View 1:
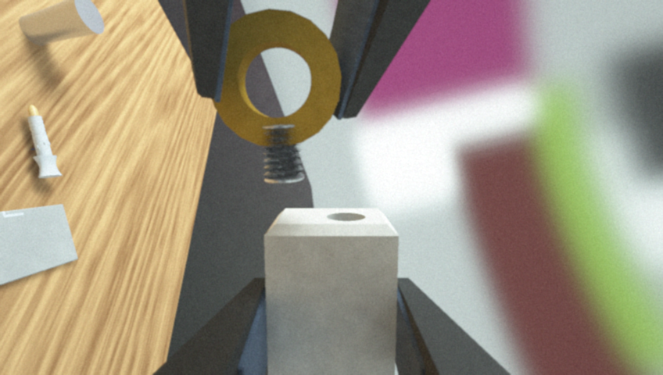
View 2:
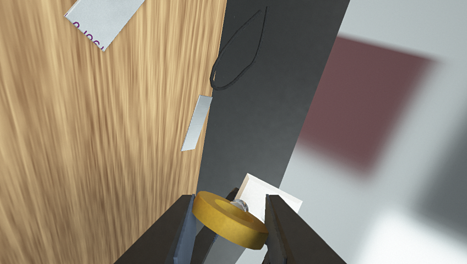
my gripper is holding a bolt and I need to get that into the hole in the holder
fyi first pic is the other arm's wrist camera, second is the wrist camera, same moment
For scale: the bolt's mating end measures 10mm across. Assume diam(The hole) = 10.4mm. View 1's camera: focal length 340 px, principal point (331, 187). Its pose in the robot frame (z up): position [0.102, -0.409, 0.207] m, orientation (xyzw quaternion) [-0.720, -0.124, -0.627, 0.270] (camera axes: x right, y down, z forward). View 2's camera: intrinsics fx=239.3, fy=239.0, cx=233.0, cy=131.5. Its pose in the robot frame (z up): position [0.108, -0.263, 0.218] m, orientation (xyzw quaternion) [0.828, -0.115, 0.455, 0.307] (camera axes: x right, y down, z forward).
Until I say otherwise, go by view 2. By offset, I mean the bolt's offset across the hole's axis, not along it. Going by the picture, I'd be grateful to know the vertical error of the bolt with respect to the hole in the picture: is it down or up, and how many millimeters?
Up, 3 mm
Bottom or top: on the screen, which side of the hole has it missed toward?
top
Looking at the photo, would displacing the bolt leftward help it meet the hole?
No
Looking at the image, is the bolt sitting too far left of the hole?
Yes
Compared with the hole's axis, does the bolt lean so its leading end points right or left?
Right
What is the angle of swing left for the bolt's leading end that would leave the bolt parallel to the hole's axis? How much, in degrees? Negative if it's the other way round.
3.6
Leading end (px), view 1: (284, 180)
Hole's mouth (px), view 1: (345, 216)
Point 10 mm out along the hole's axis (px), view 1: (346, 178)
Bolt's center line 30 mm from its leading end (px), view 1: (274, 51)
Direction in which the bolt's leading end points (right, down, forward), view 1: [0.06, 0.98, 0.17]
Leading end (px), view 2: (238, 209)
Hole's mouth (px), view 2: (270, 214)
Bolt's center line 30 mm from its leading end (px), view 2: (227, 220)
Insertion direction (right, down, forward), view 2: [0.09, 0.19, 0.98]
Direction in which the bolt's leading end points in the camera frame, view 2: [0.15, 0.19, 0.97]
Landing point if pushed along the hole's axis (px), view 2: (239, 207)
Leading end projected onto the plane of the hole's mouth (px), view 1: (285, 220)
